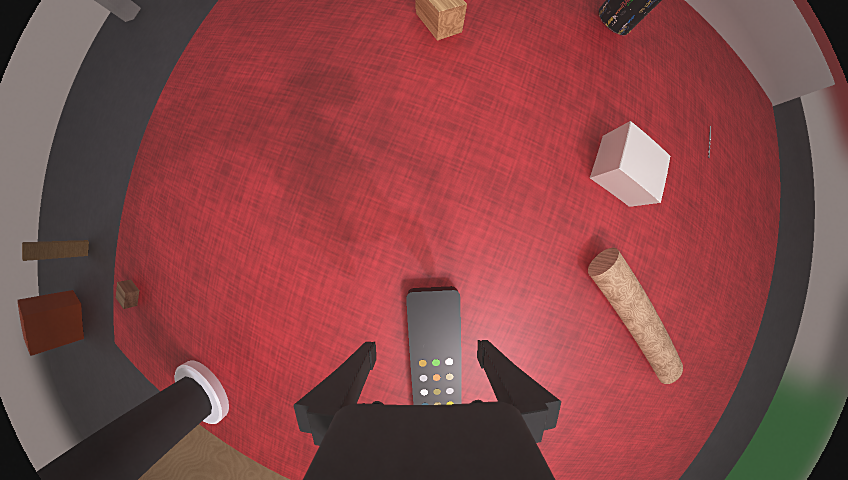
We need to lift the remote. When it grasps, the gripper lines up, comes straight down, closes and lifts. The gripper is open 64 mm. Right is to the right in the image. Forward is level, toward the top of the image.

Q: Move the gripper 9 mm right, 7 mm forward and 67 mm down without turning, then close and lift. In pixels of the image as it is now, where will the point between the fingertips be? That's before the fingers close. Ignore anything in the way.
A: [436, 311]

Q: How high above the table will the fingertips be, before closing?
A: 21 mm

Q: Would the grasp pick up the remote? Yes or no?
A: No
